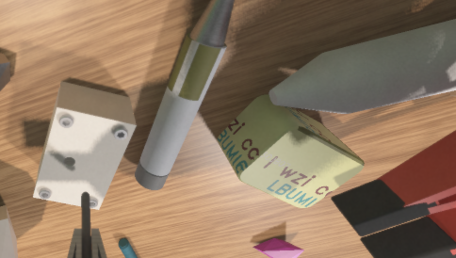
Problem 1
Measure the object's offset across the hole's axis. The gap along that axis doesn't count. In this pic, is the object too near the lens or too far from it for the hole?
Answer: Too far
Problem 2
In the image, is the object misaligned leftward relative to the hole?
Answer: No
